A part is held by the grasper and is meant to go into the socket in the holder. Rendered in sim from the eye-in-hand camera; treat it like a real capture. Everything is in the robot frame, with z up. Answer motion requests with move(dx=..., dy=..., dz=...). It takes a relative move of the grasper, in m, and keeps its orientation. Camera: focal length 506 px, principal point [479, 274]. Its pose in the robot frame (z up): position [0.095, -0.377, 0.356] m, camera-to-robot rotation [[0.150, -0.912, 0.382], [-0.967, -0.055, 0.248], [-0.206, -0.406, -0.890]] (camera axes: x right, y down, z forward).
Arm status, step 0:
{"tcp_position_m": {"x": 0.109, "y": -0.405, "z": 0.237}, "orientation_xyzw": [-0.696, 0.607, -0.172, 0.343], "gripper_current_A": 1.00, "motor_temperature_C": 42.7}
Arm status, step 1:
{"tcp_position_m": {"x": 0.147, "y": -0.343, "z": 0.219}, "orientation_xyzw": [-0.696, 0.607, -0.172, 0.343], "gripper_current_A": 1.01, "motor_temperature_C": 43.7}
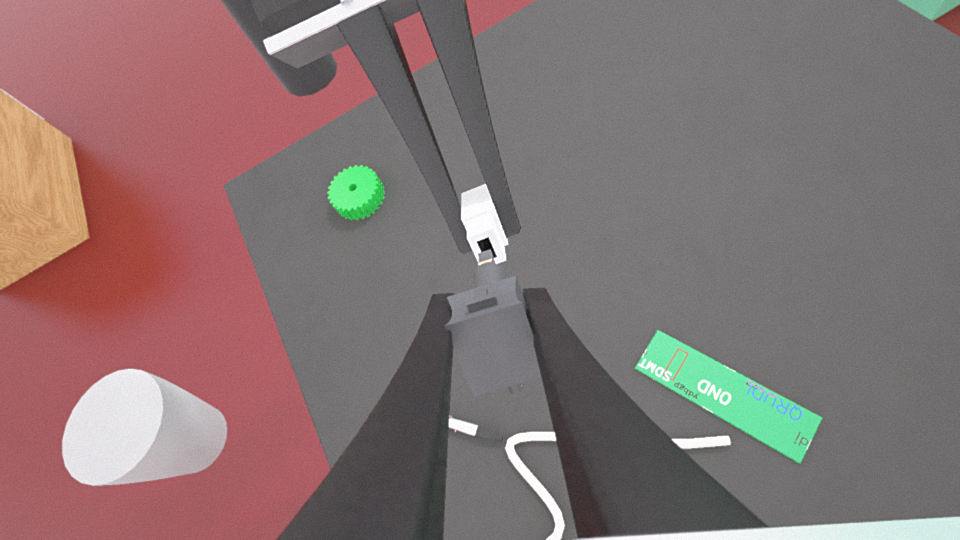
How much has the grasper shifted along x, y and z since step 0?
{"x": 0.038, "y": 0.062, "z": -0.018}
